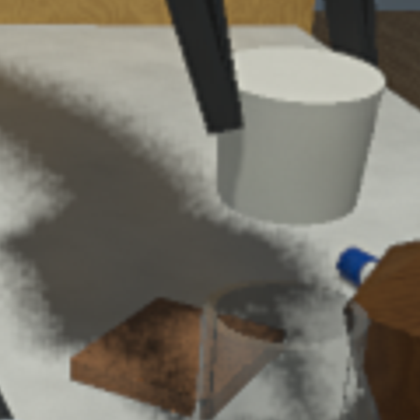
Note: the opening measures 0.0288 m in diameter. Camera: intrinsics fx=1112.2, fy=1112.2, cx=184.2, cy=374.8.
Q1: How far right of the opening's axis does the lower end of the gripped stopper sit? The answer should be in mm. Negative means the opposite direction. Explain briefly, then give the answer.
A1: Lower end at (286, 194), opening at (285, 312)
Gap along the axis ≈ 26.6 mm
Pushed straight in, it lands at (275, 320)
Its miss has a component of 9.5 px left
Scale that way ≈ 4.95 px/mm
Offset = 9.5 / 4.95 = 1.9 mm
Final answer: -1.9

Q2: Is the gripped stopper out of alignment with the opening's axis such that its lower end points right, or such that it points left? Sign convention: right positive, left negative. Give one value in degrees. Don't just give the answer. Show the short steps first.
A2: Lower end at (286, 194)
20 mm back along its center line: (298, 91)
If it were straight, that would be at (296, 88)
The difference has a component of 1.6 px right
At about 5.56 px/mm, that's 1.6 / 5.56 = 0.3 mm
Its top leans asin(0.3 / 20) = 1° that way, so its lower end points left
Final answer: -1

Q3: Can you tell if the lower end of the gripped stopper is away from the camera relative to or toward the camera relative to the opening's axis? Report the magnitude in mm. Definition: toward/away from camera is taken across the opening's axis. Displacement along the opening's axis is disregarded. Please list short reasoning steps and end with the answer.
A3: Lower end at (286, 194), opening at (285, 312)
Gap along the axis ≈ 26.6 mm
Pushed straight in, it lands at (275, 320)
Its miss has a component of 8.8 px toward the camera
Scale that way ≈ 2.09 px/mm
Offset = 8.8 / 2.09 = 4.2 mm
Final answer: toward, 4.2 mm

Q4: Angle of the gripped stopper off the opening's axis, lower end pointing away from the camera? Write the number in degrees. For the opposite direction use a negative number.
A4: 5

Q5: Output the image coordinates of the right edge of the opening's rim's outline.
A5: (355, 319)

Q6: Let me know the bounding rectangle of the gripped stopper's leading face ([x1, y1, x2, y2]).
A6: [217, 166, 356, 225]

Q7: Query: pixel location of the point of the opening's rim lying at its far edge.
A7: (287, 284)

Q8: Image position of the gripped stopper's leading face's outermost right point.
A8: (357, 201)

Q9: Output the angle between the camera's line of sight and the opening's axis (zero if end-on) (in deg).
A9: 65°

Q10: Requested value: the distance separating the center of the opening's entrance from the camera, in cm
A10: 22.9 cm

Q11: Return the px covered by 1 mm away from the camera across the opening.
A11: 2.1

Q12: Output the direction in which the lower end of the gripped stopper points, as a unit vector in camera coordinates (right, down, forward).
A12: [-0.05, 0.83, 0.55]
